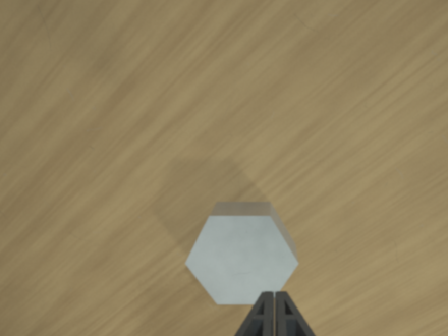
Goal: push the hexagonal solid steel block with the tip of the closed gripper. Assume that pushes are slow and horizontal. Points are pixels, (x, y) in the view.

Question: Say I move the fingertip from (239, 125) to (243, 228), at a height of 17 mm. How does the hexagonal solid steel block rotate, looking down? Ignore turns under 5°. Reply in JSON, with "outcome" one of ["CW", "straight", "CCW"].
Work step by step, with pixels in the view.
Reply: In the view, it goes mostly down.
The center of mass is at (243, 253).
The push's line passes through the center of mass.
Pushing down, through the center of mass, slides it with almost no turn.
Answer: {"outcome": "straight"}
